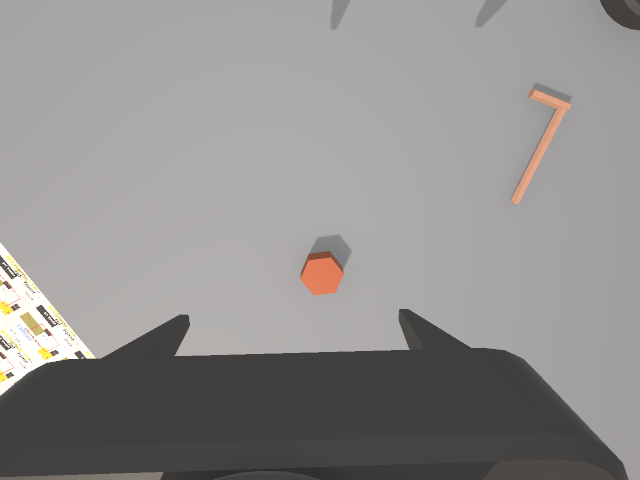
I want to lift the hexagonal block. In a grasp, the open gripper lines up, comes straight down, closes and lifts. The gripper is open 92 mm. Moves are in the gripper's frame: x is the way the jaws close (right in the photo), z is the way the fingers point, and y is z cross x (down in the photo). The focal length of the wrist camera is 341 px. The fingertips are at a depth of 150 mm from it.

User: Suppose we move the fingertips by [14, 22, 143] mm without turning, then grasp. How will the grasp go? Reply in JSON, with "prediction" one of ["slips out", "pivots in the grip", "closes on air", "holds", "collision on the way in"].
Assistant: {"prediction": "slips out"}

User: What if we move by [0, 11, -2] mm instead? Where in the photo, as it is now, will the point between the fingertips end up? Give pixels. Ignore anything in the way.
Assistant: [295, 341]

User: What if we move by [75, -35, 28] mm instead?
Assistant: [448, 221]

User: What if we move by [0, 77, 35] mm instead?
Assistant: [302, 400]

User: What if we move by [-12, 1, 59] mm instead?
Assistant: [280, 268]

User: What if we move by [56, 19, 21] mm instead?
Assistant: [405, 326]

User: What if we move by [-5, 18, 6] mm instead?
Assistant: [285, 344]

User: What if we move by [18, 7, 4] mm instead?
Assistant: [334, 325]

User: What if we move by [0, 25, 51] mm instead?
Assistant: [300, 311]
